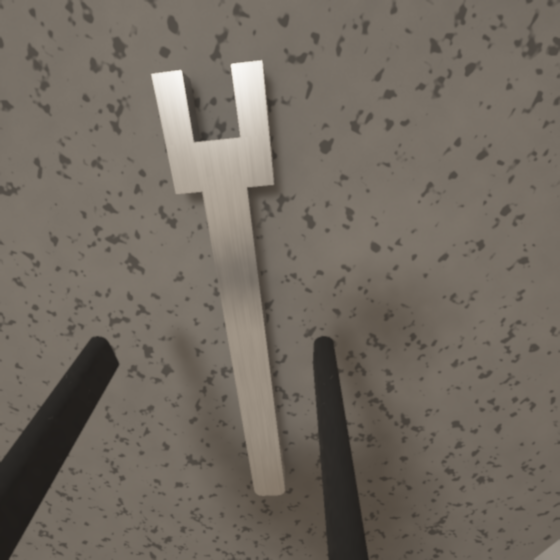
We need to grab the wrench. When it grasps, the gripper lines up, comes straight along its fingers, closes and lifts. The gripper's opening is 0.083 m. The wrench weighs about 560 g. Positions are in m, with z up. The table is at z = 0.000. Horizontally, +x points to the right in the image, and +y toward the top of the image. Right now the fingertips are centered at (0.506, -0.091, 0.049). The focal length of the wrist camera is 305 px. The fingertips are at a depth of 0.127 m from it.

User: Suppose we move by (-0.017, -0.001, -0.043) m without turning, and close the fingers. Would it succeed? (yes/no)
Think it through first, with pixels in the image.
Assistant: Open fingertips: (128, 308) and (277, 307)
Their height above the table: 0.005 m
Way in: clear.
The fingers overlap it by 0.010 m from their tips.
Width at the pads: 0.020 m
Once gripped, the pads press on it head-on.
Weight: about 560 g
Center of mass: (245, 311)
The pads can hold that.
Answer: yes
